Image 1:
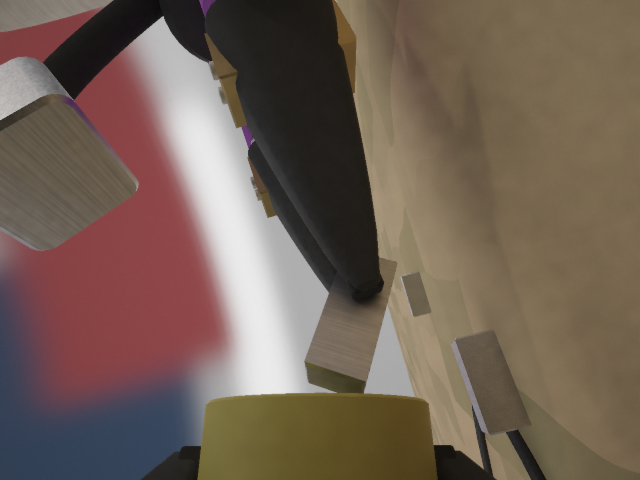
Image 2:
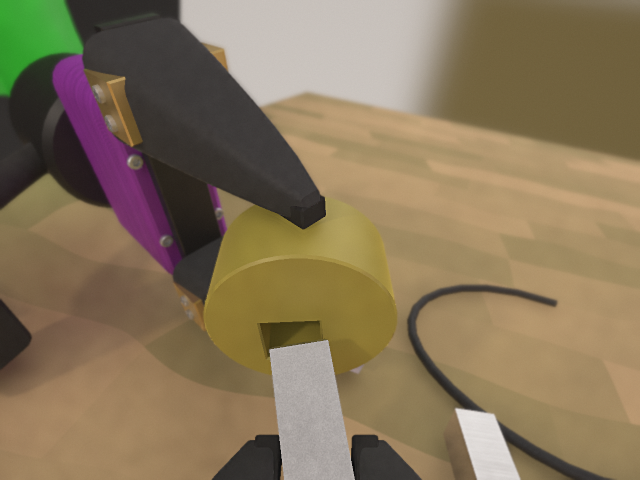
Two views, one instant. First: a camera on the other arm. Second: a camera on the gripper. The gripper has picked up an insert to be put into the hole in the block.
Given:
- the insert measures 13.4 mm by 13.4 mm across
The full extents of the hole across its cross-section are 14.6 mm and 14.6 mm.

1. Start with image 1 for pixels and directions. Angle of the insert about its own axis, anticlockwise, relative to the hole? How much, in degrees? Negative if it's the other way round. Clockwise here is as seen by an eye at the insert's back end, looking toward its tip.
-3

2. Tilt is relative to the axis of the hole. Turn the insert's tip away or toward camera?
away

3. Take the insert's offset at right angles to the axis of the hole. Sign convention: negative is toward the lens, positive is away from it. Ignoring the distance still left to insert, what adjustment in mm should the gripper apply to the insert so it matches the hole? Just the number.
-2

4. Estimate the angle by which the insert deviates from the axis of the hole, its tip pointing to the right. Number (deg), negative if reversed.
-19

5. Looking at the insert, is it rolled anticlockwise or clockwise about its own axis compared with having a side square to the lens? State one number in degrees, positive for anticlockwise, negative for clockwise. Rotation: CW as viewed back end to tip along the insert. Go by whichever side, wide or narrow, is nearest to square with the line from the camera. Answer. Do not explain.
-5
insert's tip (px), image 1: (333, 383)
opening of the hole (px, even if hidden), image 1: (342, 402)
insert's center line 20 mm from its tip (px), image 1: (357, 305)
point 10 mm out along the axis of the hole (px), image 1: (341, 354)
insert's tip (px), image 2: (298, 350)
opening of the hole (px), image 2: (292, 341)
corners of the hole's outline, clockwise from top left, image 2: (259, 324), (319, 322), (322, 356), (267, 358)
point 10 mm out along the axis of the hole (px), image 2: (290, 377)
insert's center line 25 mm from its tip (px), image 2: (316, 467)
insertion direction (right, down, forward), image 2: [0.00, -0.65, 0.76]
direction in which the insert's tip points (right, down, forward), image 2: [-0.17, -0.85, 0.50]
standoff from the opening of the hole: 4 mm
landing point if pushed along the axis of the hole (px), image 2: (299, 336)
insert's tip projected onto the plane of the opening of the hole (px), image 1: (334, 403)

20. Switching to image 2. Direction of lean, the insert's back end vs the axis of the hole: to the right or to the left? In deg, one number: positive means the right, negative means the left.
11

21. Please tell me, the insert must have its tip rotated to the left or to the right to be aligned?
To the right.

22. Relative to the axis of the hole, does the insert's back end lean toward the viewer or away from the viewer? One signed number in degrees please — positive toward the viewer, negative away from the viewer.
-18
